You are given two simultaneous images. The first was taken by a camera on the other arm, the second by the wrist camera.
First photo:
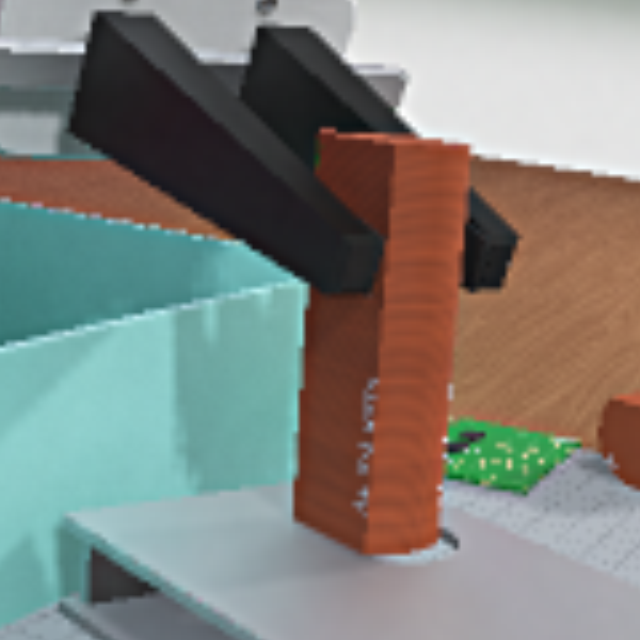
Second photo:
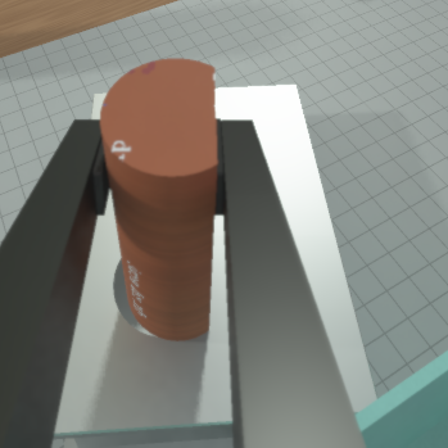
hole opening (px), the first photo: (381, 535)
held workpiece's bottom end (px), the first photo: (363, 531)
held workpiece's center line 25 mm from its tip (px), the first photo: (372, 398)
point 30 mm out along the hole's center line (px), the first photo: (399, 378)
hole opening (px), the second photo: (166, 279)
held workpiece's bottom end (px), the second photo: (179, 283)
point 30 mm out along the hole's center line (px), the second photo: (161, 216)
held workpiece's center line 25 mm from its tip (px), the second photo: (177, 236)
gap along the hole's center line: 0.8 mm
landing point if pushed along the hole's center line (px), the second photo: (179, 284)
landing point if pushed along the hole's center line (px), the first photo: (362, 535)
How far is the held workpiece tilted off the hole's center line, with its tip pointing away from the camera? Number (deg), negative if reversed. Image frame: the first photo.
-1
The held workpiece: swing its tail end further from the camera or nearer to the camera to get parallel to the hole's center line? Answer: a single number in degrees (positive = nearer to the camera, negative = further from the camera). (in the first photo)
1
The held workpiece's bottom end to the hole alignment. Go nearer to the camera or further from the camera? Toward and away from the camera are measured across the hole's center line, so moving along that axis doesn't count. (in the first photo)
further
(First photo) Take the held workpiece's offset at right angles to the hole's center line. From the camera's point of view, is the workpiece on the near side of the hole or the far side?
The near side.
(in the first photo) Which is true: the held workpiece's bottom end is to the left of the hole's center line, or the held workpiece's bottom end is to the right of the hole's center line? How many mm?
3.5 mm left
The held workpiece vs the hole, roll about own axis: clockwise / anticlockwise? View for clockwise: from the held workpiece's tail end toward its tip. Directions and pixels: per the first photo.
clockwise
